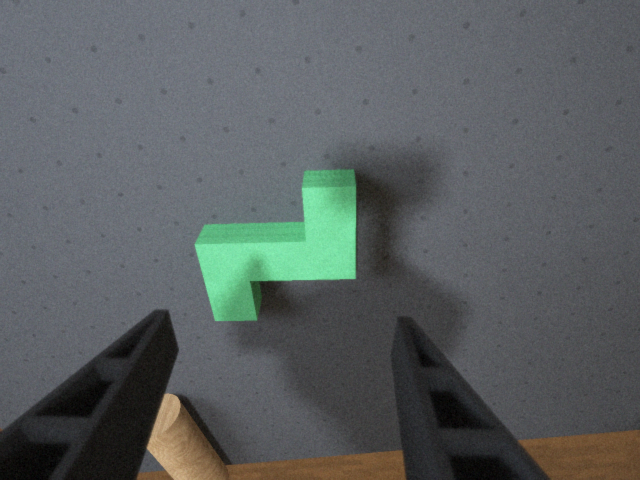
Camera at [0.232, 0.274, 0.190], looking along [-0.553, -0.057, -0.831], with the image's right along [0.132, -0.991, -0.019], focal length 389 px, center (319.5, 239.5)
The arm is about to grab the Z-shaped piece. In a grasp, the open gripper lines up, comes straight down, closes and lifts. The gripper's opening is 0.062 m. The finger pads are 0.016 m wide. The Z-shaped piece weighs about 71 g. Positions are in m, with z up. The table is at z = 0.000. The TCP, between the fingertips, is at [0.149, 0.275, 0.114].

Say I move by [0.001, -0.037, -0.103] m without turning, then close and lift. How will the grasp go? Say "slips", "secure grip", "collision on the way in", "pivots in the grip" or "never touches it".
collision on the way in

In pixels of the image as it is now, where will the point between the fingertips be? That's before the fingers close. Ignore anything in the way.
[376, 185]

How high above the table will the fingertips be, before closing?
0.011 m

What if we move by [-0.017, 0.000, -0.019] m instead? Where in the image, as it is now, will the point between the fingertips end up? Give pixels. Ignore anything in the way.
[285, 324]

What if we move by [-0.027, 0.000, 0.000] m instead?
[277, 391]
